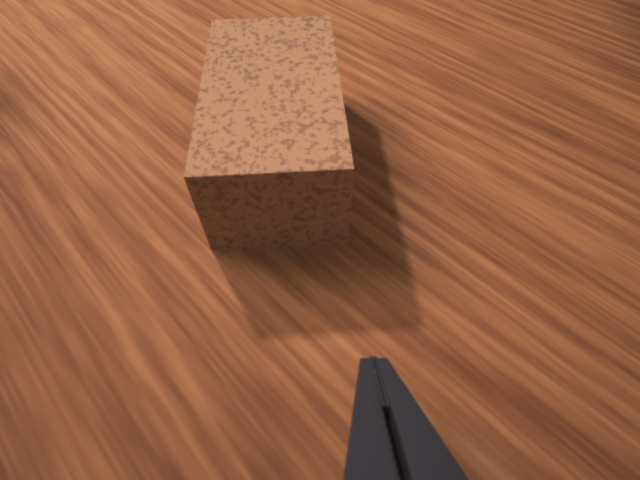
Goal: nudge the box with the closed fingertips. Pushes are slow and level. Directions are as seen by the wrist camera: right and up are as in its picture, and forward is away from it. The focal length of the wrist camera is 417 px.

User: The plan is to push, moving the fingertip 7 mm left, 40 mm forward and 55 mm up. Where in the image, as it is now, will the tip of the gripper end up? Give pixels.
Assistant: (338, 183)

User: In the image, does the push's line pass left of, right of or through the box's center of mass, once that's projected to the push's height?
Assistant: Right of it

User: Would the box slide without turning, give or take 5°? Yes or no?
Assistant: No

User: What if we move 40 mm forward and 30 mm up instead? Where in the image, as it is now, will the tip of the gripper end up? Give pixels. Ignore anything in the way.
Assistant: (358, 255)
